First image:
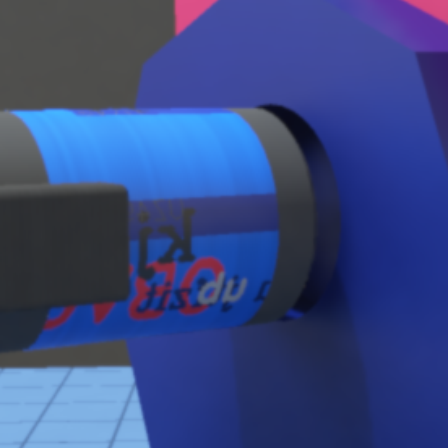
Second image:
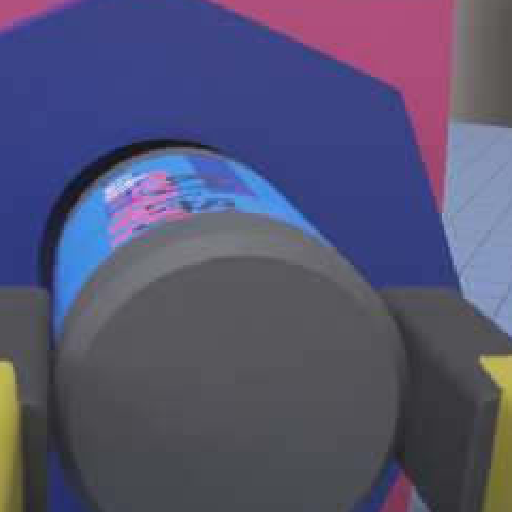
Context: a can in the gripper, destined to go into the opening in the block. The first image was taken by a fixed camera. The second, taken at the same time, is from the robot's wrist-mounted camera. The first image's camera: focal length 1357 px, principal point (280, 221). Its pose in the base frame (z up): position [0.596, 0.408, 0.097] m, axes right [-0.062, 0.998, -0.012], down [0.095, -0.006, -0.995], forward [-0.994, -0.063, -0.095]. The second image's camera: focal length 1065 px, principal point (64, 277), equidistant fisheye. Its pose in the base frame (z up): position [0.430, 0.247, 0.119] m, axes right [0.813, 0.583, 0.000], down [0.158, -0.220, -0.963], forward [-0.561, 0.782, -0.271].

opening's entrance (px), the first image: (272, 213)
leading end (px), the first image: (263, 215)
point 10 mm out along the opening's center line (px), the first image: (227, 216)
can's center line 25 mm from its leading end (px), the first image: (140, 223)
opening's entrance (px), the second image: (163, 262)
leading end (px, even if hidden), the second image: (178, 268)
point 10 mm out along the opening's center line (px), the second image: (174, 279)
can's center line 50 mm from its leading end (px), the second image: (222, 381)
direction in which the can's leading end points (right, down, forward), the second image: [0.00, -0.27, 0.96]
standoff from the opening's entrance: 0.0032 m
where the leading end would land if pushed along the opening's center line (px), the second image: (174, 263)
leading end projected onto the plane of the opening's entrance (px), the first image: (278, 214)
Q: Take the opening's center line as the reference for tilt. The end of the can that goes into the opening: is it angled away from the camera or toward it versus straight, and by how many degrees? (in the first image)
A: Toward the camera, 4°
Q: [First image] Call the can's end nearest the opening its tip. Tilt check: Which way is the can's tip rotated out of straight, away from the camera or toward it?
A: The tip is rotated 4° toward the camera.
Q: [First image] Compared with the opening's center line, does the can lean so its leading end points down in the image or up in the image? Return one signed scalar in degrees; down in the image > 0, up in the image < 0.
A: 1
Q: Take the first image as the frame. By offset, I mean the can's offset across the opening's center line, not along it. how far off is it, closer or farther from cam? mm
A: closer, 1.9 mm
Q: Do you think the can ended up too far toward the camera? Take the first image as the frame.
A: Yes
